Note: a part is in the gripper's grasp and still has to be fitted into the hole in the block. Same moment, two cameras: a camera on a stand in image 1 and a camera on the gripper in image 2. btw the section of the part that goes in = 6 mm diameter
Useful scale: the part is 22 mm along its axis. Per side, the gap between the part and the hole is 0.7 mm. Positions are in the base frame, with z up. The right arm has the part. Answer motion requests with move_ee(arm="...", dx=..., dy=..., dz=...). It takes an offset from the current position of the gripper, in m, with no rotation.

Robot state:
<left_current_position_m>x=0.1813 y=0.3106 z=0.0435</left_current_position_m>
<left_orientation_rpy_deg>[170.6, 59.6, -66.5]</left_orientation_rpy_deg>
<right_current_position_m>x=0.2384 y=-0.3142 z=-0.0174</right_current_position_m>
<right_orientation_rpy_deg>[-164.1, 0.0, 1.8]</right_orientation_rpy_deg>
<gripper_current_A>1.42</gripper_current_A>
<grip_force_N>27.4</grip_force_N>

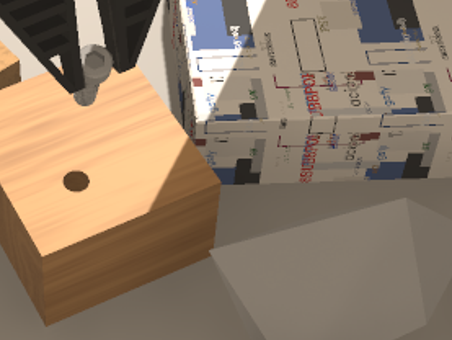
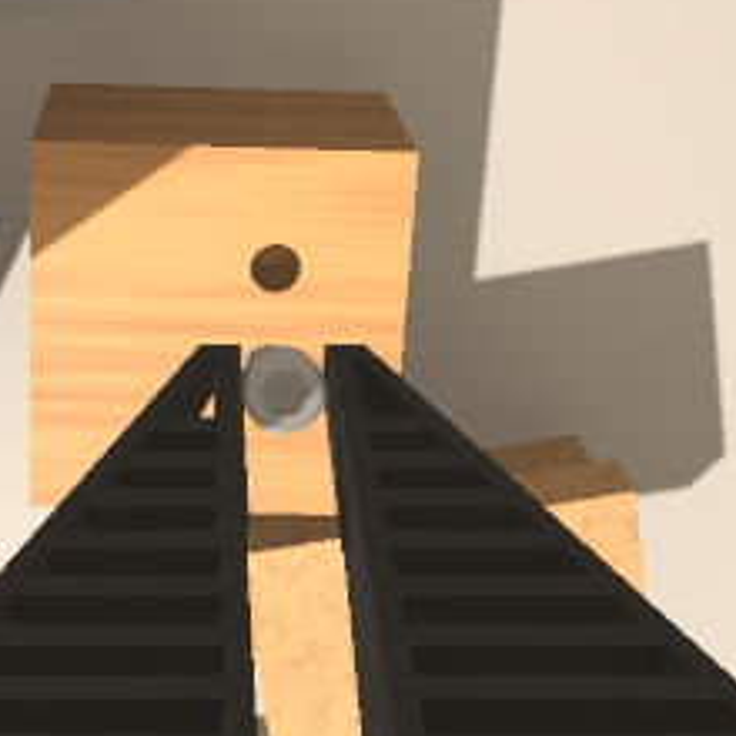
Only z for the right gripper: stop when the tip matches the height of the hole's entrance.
move_ee(arm="right", dx=0.0000, dy=0.0000, dz=-0.0352)
